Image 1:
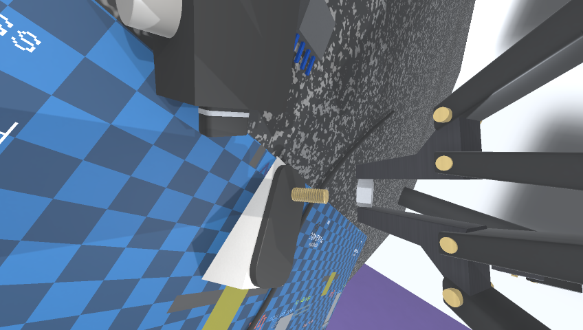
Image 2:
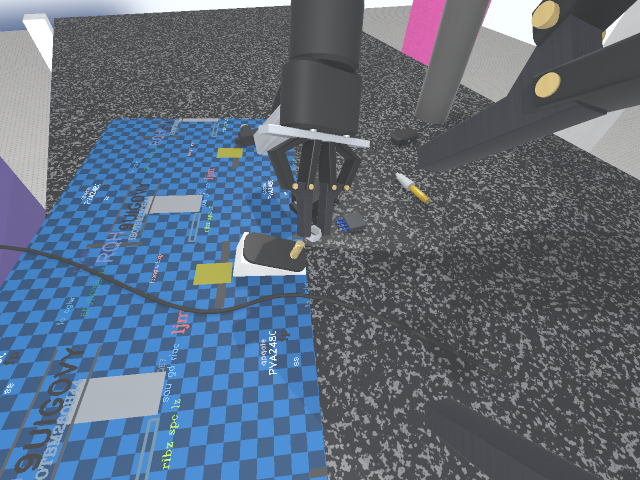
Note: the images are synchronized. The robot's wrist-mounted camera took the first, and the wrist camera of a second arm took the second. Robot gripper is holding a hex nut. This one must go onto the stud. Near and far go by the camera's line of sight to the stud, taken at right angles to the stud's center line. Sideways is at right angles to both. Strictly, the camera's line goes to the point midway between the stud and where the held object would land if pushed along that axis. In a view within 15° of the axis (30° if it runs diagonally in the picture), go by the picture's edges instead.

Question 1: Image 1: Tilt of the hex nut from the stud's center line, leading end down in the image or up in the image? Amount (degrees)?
3 degrees up
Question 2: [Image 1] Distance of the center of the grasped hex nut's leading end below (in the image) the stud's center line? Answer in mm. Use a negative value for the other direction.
-3.4
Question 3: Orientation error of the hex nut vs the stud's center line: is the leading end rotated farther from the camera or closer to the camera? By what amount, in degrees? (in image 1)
2 degrees closer
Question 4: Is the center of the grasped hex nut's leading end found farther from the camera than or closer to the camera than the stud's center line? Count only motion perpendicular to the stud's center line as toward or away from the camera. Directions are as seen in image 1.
farther
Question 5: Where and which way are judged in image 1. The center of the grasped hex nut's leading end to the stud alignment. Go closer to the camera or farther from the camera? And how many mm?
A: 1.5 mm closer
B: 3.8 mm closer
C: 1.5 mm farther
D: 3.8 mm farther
B
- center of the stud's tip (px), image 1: (326, 196)
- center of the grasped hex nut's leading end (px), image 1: (358, 192)
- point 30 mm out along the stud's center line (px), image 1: (389, 201)
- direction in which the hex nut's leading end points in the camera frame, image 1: [-0.89, -0.05, 0.45]
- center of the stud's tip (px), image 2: (300, 243)
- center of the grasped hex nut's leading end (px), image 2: (311, 235)
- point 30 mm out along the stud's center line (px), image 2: (313, 221)
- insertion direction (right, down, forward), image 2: [-0.40, 0.62, 0.67]
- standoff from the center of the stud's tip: 15.5 mm
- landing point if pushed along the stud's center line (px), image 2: (305, 246)
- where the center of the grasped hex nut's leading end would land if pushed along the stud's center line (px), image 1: (329, 190)
